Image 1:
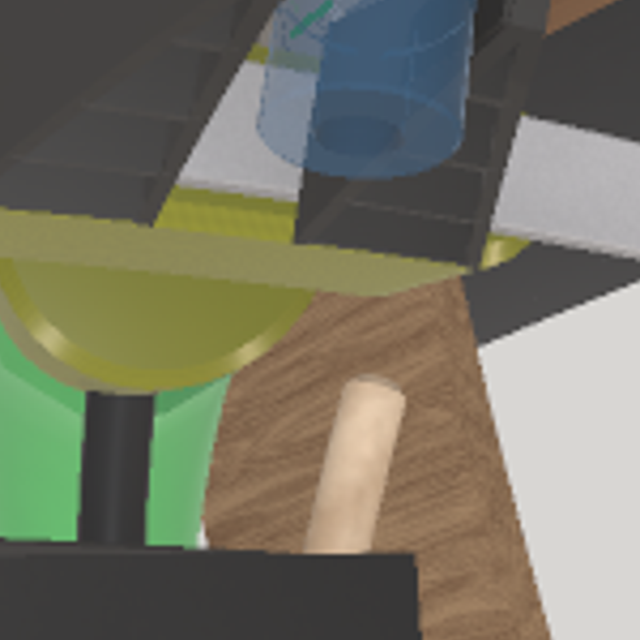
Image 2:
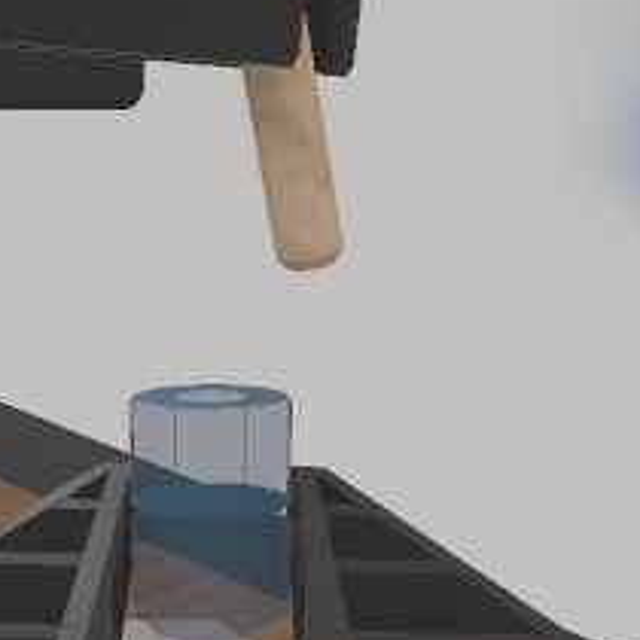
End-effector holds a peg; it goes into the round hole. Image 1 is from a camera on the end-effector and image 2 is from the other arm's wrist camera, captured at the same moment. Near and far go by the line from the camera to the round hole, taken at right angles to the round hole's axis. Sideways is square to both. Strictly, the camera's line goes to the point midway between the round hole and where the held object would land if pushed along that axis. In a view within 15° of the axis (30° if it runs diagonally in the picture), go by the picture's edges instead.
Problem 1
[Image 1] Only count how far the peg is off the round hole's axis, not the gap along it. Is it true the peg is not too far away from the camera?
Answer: No

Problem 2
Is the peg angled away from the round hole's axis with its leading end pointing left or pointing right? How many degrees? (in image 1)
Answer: Right, 12 degrees
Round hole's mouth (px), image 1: [358, 136]
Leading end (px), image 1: [378, 381]
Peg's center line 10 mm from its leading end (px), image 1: [350, 490]
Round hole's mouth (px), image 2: [210, 396]
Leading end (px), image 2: [312, 266]
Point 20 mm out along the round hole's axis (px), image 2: [209, 192]
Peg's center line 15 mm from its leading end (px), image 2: [280, 85]
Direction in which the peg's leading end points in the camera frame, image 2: [0.19, 0.93, 0.30]
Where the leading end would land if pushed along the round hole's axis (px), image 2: [310, 428]
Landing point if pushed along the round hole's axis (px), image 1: [388, 233]

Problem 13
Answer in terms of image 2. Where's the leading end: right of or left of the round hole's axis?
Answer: Right

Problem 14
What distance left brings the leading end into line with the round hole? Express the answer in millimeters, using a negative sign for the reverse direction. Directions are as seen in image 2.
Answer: +9.4
